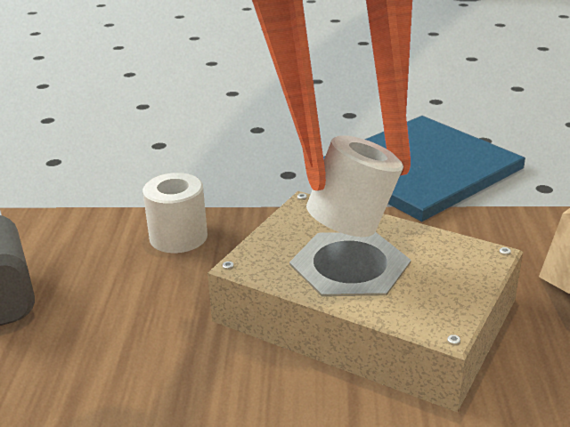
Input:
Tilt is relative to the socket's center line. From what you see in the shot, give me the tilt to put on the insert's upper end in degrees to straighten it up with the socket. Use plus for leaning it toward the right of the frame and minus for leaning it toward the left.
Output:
-19°

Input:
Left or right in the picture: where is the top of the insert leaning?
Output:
Right

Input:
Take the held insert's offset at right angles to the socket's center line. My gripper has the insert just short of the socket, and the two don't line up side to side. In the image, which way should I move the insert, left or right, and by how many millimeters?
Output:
Right, 4 mm

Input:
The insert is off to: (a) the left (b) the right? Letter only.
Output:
a

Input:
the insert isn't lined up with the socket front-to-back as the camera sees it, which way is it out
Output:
forward, toward the camera

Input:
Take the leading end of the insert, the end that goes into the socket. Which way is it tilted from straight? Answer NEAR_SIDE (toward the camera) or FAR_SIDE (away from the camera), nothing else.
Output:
NEAR_SIDE

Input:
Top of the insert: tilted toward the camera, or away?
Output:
Away
